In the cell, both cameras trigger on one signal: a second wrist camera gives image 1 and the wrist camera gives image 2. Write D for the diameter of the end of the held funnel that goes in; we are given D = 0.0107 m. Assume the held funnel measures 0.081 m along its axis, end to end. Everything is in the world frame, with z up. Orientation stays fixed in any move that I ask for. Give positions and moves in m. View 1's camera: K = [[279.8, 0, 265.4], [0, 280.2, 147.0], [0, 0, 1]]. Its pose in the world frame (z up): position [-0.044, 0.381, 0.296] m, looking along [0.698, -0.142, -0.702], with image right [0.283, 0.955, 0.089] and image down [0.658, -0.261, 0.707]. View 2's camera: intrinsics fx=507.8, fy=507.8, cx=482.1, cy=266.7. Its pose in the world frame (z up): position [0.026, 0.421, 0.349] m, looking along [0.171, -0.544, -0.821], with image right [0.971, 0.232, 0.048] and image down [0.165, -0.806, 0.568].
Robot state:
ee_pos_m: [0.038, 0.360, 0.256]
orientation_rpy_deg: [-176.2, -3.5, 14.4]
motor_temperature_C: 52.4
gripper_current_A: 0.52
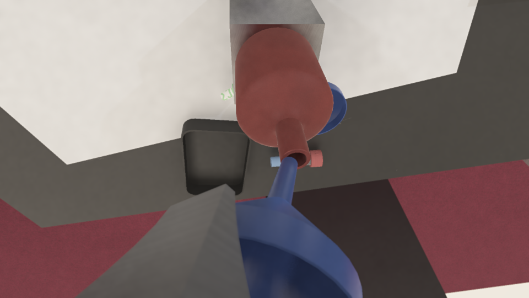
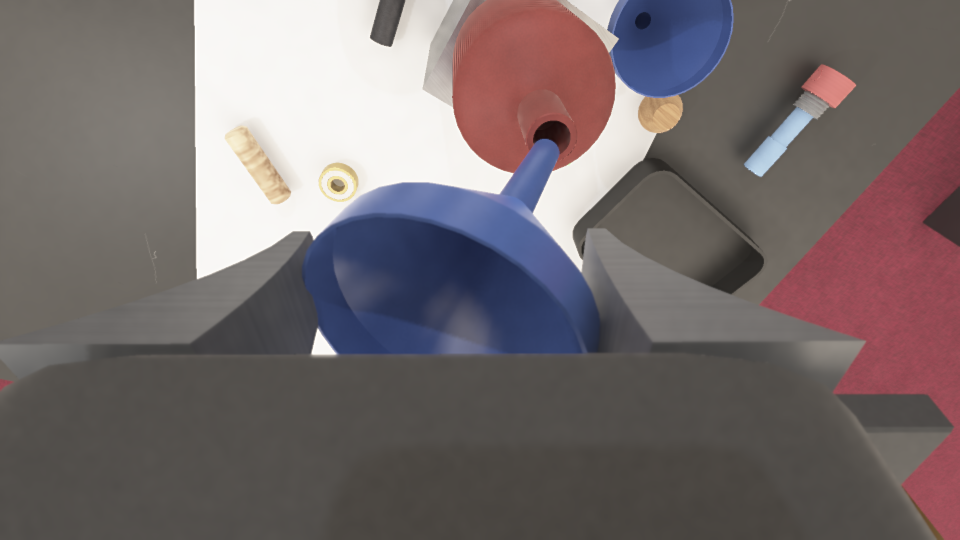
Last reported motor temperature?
52.4 C
